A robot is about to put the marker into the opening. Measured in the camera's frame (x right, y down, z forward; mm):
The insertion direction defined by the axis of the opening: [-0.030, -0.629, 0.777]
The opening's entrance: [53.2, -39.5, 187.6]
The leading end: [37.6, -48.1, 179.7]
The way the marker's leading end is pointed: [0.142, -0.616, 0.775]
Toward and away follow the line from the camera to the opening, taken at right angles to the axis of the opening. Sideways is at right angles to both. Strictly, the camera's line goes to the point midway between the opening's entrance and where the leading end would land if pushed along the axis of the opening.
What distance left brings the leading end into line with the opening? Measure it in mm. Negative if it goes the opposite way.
-7.1
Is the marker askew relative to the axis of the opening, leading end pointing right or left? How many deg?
8° right
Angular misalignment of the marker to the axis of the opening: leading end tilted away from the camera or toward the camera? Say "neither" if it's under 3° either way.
Away
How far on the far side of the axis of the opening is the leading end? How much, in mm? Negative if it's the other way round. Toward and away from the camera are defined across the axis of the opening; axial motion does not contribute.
-18.1
